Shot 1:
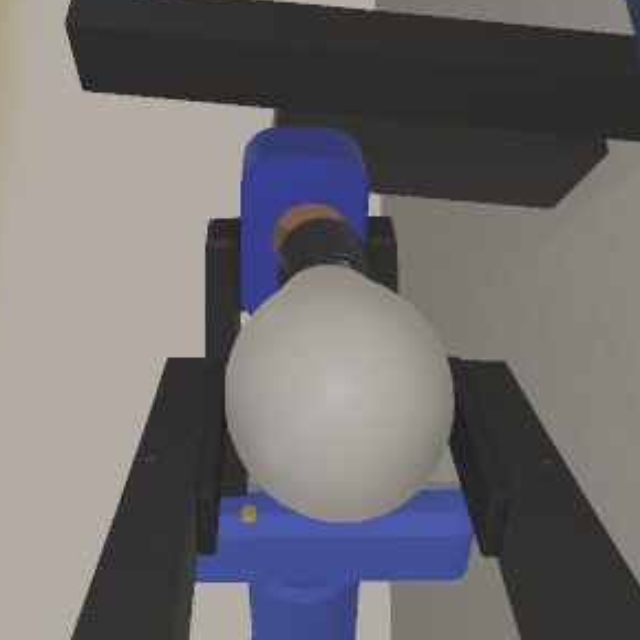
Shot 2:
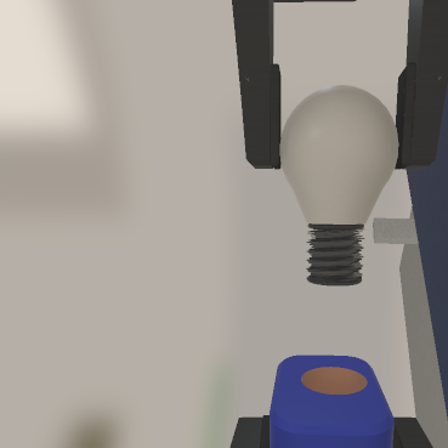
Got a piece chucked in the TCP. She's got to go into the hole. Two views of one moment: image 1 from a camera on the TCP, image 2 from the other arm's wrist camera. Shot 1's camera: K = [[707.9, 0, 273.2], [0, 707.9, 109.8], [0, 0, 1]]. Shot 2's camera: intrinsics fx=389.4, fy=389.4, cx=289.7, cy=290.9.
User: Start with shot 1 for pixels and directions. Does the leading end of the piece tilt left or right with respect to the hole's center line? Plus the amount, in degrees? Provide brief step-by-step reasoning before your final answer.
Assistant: Leading end at (321, 253)
50 mm back along its center line: (346, 465)
If it were straight, that would be at (346, 465)
The difference has a component of 0.0 px left
At about 7.91 px/mm, that's 0.0 / 7.91 = 0.0 mm
Its tail end leans asin(0.0 / 50) = 0° that way
=> 0°

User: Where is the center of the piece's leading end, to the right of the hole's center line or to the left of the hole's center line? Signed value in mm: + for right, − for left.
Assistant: +1.7

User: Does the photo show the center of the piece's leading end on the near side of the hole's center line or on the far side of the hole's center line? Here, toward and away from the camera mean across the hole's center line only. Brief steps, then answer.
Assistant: Shot 1: leading end at (321, 253), hole at (311, 238)
Shot 2: leading end at (334, 281), hole at (333, 379)
Let g be the gap along the axis, d the offset away from shot 1's camera, and s the offset to the right in shot 1
s ≈ 1.7 mm
In shot 1 it looks 2.9 mm out along the axis: 0.51 g + 0.86 d - 0.01 s = 2.9
In shot 2 it looks 28.7 mm out along the axis: 0.91 g - 0.4 d + 0.09 s = 28.7
Solving: g = 26.1 mm, d = -12.1 mm
=> Near side
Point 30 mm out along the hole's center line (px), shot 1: (319, 319)
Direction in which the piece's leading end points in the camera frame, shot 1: [0.00, -0.35, 0.94]
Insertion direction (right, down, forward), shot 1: [0.00, -0.35, 0.94]
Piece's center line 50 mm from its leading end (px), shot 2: (339, 100)
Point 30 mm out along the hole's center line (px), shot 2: (337, 274)
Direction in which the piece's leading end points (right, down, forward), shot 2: [-0.01, 0.98, 0.20]
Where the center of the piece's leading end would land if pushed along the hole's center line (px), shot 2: (331, 363)
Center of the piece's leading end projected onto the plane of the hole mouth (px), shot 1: (314, 192)

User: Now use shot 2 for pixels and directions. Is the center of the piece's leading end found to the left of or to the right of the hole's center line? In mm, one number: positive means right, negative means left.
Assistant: -0.8
